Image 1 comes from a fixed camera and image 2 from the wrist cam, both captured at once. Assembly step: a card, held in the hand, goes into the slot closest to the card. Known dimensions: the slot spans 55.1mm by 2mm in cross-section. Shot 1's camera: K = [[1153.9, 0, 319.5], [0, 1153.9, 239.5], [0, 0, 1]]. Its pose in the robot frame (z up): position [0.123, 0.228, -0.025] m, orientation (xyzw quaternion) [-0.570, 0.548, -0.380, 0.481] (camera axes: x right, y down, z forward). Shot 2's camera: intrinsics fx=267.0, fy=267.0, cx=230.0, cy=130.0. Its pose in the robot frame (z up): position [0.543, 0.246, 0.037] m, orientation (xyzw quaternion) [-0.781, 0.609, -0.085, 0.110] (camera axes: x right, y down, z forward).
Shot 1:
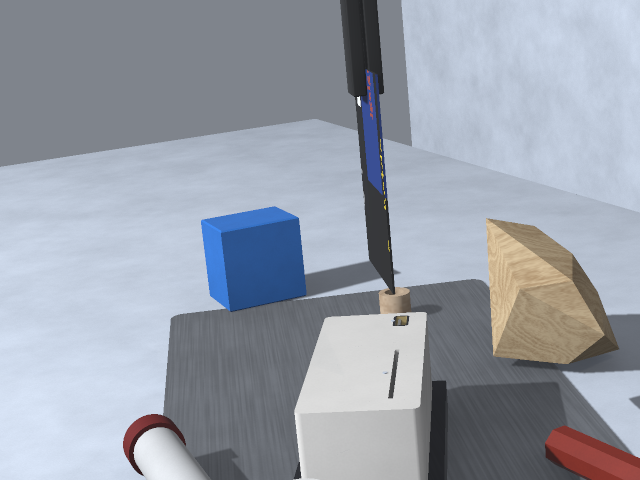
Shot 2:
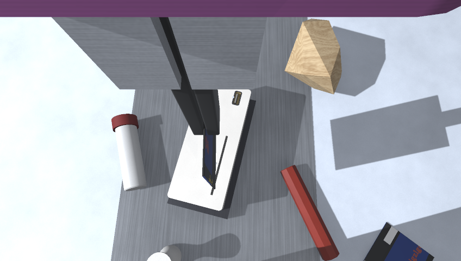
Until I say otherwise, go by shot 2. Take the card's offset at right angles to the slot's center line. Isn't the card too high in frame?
Yes

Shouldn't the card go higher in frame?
No

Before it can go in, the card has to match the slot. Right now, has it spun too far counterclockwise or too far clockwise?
counterclockwise

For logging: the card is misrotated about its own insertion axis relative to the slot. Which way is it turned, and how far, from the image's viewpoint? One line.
counterclockwise 14 degrees
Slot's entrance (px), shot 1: (394, 372)
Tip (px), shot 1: (381, 276)
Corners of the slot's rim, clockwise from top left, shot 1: (394, 350), (399, 349), (393, 397), (388, 398)
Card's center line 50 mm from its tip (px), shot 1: (371, 157)
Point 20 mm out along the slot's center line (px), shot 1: (390, 327)
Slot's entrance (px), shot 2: (219, 164)
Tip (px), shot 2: (215, 152)
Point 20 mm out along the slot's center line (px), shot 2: (218, 160)
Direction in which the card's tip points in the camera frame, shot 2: [0.00, 0.28, 0.96]
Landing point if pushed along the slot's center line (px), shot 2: (217, 161)
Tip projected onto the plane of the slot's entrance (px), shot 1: (389, 371)
